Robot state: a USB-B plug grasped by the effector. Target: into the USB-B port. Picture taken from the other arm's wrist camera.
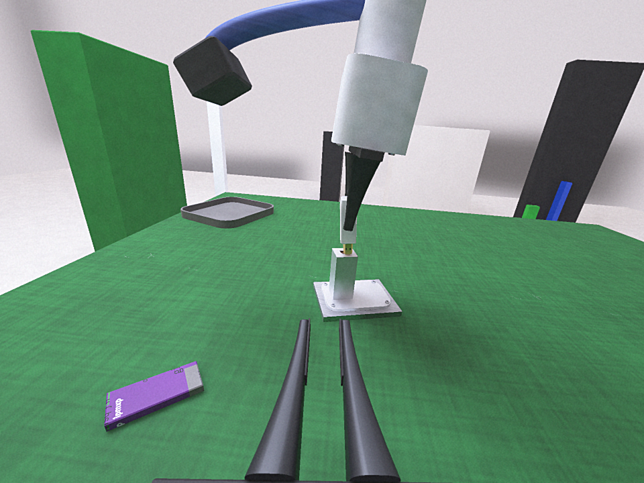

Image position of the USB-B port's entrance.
(344, 252)
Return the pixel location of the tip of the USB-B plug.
(347, 252)
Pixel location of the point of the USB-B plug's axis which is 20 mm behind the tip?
(348, 232)
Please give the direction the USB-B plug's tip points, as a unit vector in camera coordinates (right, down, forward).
[0.03, 0.89, 0.46]
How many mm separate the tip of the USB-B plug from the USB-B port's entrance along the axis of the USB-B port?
0.7 mm
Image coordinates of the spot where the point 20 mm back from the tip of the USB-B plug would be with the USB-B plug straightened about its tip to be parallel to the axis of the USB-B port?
(350, 232)
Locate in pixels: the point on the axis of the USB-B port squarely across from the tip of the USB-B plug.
(344, 251)
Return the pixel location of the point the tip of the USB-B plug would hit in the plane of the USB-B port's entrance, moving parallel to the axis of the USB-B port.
(347, 253)
